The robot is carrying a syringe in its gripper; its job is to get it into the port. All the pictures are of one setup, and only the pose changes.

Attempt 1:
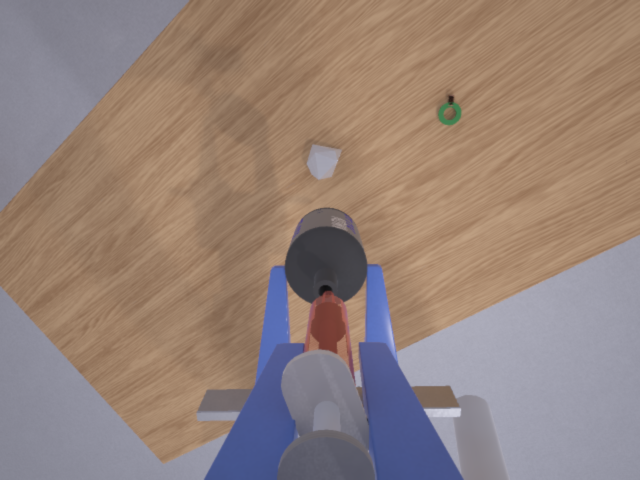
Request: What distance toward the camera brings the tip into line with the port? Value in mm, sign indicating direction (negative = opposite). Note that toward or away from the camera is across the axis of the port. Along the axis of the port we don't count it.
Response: -3
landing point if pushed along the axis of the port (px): (328, 284)
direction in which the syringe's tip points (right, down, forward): [0.00, -0.16, 0.99]

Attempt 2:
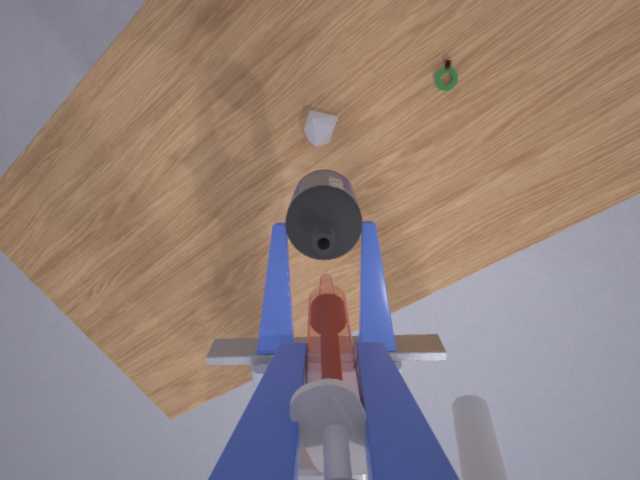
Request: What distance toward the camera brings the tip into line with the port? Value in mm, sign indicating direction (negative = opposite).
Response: 2
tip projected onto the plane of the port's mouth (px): (325, 247)
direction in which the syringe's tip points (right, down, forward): [-0.04, -0.34, 0.94]

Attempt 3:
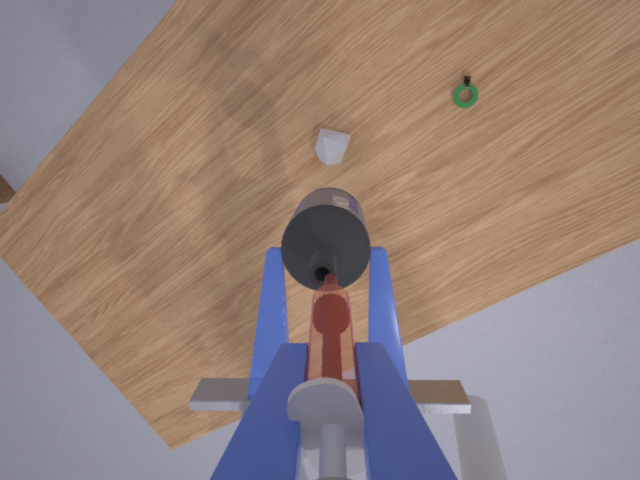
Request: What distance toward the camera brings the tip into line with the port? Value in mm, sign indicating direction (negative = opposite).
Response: 1
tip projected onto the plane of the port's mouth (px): (330, 278)
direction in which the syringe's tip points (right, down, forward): [0.00, -0.34, 0.94]

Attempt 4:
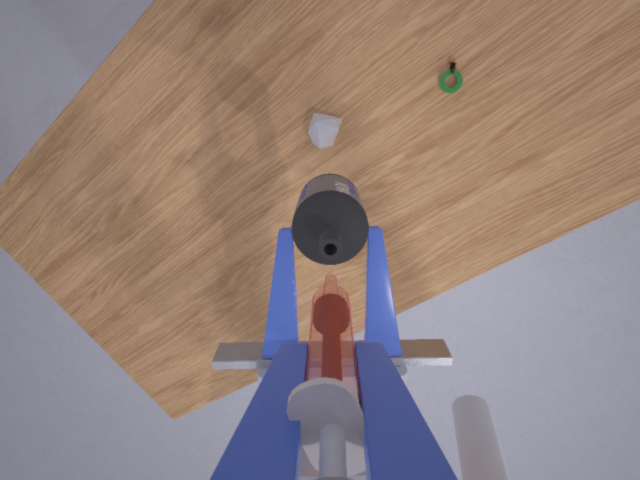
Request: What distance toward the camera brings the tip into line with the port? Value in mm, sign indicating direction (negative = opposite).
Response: 0
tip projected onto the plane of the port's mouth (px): (330, 249)
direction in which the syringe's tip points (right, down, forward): [0.00, -0.34, 0.94]

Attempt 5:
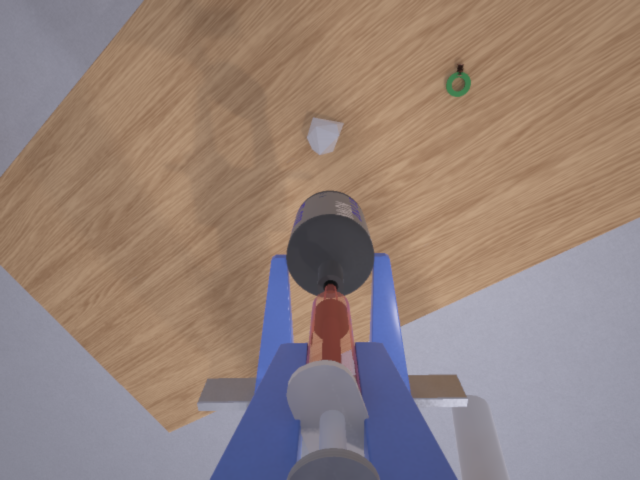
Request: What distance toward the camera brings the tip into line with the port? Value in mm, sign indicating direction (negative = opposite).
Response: 0
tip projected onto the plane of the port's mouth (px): (330, 286)
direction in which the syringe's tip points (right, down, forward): [0.00, -0.23, 0.97]

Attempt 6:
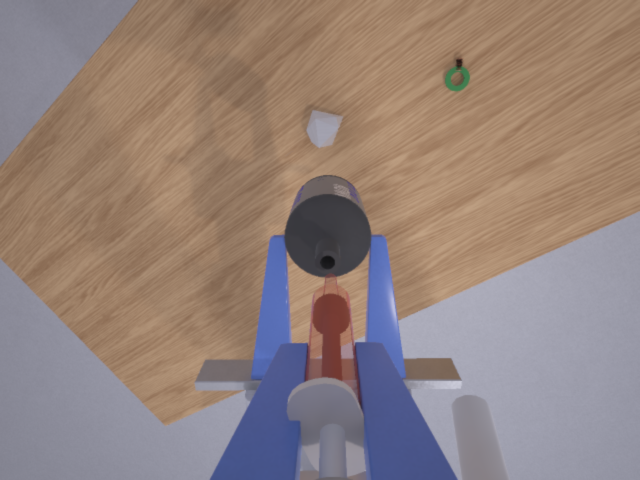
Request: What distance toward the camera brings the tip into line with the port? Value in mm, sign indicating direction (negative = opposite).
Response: 3
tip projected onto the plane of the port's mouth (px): (330, 269)
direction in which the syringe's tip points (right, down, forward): [0.00, -0.34, 0.94]

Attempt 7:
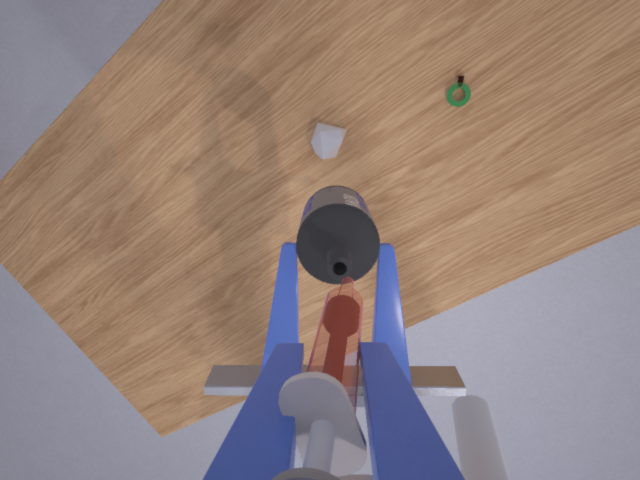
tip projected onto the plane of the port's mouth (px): (346, 268)
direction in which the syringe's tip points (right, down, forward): [0.12, -0.31, 0.94]
